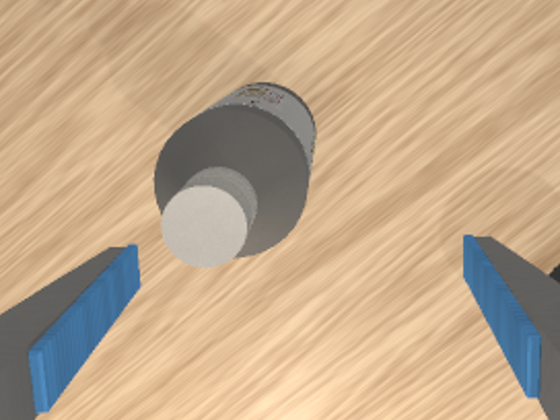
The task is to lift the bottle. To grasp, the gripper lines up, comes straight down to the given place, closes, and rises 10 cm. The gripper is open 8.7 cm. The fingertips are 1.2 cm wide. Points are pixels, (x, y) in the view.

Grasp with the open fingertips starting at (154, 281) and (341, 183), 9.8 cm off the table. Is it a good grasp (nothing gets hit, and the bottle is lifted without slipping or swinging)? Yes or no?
No
